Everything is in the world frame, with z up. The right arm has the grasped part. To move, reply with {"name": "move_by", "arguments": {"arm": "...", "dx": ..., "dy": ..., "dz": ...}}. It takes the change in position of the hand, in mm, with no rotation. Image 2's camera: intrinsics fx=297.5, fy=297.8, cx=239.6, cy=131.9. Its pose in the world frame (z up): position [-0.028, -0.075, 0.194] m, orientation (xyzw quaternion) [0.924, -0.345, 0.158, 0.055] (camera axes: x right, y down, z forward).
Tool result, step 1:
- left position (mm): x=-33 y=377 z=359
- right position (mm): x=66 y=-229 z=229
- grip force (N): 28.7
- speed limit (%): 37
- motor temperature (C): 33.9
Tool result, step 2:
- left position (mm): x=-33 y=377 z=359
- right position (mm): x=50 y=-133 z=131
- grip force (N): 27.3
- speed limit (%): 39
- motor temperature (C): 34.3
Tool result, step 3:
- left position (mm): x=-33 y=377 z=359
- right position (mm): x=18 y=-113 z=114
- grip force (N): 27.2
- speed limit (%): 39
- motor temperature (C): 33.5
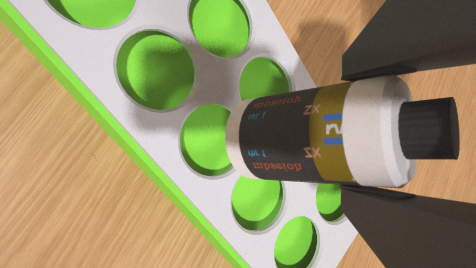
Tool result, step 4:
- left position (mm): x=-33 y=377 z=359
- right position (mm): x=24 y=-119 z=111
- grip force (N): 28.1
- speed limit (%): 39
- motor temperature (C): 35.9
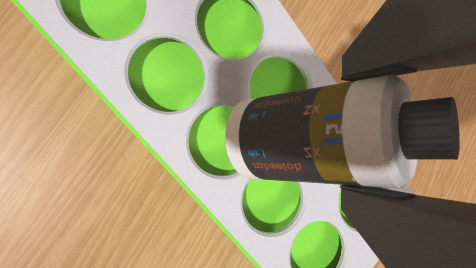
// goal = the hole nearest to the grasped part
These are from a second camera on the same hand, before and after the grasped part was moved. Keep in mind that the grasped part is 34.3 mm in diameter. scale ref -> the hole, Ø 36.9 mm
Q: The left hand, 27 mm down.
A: {"name": "move_by", "arguments": {"arm": "left", "dx": 0, "dy": 0, "dz": -27}}
